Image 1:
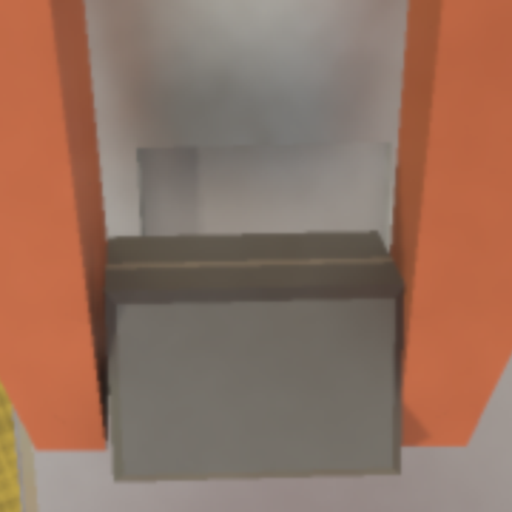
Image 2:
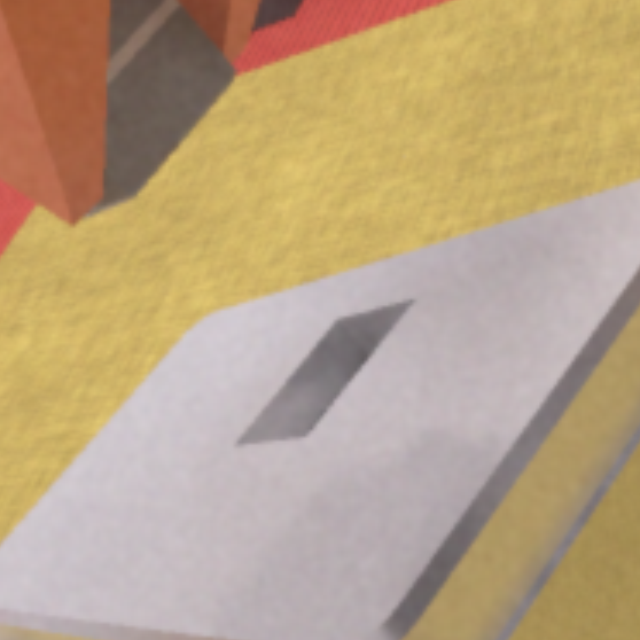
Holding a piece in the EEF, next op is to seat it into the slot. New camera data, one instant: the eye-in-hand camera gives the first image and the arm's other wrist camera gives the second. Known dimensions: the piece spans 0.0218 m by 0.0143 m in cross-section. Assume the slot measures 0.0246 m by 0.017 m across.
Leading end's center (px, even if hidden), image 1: [243, 320]
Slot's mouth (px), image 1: [265, 234]
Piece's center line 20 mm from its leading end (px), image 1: [256, 385]
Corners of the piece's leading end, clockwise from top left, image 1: [118, 244], [366, 239], [364, 392], [125, 398]
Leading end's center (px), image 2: [158, 151]
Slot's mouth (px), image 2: [323, 373]
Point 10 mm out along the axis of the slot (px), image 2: [273, 316]
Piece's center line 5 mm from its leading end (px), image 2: [131, 120]
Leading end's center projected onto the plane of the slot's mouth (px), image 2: [339, 360]
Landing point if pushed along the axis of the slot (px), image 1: [243, 219]
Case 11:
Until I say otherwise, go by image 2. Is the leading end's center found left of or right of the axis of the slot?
Right
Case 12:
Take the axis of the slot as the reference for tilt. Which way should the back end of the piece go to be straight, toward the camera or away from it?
Away from the camera, by 3°.
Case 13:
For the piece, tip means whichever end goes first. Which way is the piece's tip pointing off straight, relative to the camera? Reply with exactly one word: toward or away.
away
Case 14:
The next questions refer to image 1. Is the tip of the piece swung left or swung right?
It's swung left.
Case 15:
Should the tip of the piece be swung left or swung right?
It should be swung right.
